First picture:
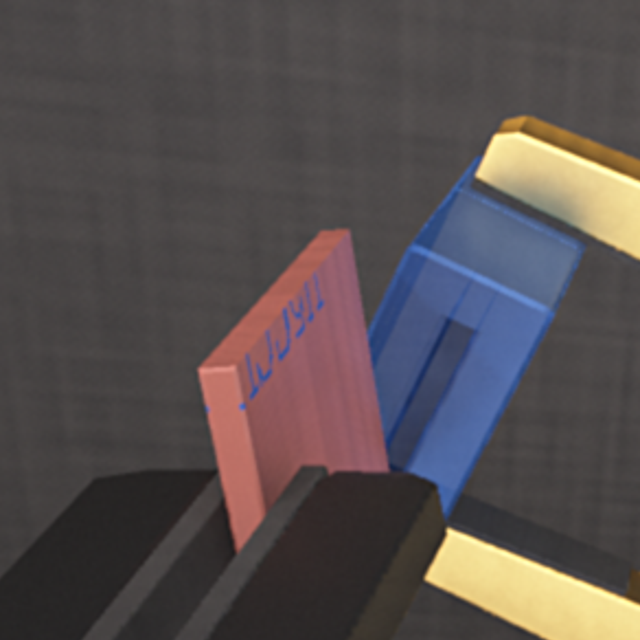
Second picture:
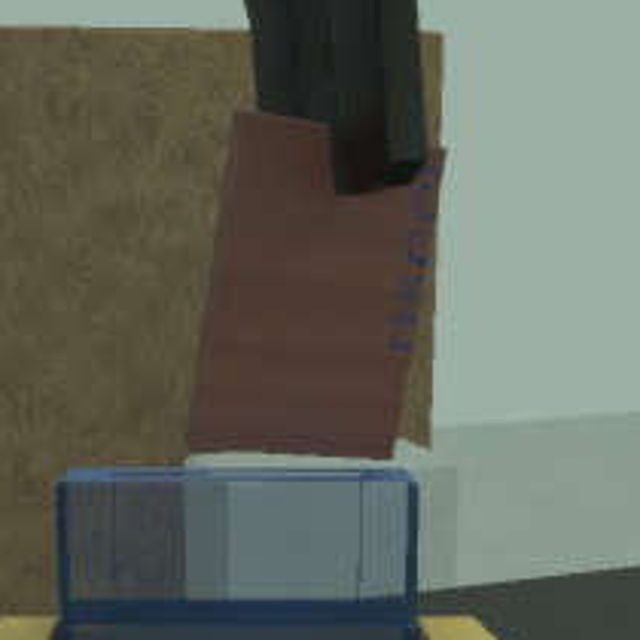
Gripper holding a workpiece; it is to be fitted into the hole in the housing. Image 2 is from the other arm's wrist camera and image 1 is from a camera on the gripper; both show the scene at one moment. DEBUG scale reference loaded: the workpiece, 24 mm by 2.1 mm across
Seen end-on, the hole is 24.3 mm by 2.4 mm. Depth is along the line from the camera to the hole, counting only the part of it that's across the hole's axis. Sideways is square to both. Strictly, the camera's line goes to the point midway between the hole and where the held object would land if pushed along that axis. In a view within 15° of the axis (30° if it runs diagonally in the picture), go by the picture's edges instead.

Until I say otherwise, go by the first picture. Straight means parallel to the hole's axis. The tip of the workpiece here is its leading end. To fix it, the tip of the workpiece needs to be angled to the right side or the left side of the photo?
It needs to be angled to the right side.
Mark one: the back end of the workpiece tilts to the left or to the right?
right
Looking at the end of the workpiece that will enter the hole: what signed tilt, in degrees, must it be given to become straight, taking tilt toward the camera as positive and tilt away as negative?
8.8°
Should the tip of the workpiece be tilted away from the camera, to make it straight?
No
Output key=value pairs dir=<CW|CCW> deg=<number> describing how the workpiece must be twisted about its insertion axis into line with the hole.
dir=CW deg=30.9
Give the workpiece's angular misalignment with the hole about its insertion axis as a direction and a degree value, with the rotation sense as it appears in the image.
anticlockwise 30.9 deg
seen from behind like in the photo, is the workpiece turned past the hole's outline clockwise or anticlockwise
anticlockwise
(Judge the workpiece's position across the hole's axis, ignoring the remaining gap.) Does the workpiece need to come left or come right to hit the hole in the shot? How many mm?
Right, 6.0 mm
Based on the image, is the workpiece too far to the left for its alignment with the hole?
Yes
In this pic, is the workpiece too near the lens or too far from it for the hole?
Too near
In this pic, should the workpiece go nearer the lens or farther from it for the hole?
Farther
